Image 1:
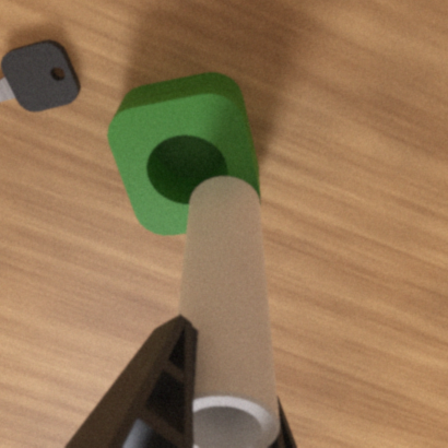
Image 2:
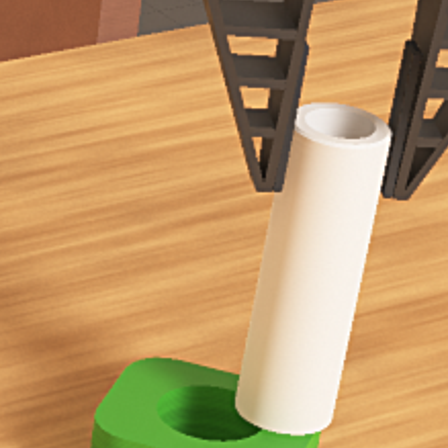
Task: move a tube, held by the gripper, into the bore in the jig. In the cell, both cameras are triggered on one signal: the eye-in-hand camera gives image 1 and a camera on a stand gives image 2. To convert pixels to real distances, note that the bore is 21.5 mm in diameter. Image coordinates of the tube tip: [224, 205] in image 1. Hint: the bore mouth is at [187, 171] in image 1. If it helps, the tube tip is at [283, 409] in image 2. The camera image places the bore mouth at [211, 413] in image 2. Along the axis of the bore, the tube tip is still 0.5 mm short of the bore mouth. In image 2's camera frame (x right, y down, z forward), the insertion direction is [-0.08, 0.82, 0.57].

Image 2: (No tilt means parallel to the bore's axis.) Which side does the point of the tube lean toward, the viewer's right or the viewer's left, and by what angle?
The viewer's left, 2°
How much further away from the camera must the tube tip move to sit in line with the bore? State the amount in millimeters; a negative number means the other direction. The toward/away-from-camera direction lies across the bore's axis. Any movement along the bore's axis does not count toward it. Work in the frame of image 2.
-5
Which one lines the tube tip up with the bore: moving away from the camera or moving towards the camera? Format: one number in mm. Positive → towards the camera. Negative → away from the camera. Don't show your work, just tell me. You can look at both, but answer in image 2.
5
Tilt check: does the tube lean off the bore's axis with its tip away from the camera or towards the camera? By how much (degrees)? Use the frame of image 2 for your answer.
0°
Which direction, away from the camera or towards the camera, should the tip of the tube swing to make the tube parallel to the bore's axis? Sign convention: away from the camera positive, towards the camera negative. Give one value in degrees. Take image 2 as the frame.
0
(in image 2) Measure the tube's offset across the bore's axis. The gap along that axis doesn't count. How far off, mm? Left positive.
-14 mm
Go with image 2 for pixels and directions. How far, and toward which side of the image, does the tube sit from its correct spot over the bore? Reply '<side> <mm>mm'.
right 14mm
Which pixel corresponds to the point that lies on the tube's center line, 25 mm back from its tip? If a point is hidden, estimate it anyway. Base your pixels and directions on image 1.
[223, 272]
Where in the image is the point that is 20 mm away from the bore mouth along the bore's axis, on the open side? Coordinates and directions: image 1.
[178, 217]
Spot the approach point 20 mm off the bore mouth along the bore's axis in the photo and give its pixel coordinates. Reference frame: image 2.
[225, 321]
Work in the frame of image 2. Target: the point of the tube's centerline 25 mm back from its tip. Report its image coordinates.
[306, 295]
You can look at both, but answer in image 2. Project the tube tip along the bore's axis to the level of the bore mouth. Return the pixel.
[283, 411]
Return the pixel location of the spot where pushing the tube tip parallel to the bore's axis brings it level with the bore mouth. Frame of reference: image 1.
[224, 204]
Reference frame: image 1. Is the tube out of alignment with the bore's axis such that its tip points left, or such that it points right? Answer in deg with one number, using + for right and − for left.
-1
